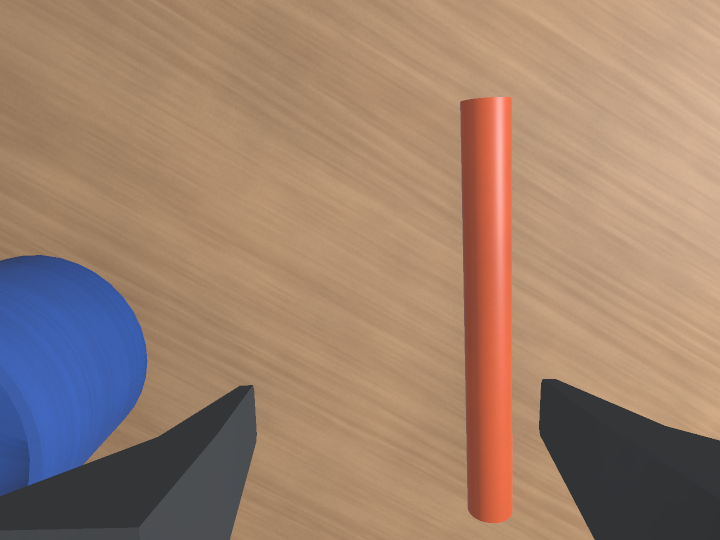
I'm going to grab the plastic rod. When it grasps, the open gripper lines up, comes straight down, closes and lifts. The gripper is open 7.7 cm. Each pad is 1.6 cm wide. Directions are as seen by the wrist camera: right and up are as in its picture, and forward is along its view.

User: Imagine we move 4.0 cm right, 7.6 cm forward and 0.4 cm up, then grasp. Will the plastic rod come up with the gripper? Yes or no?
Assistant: Yes
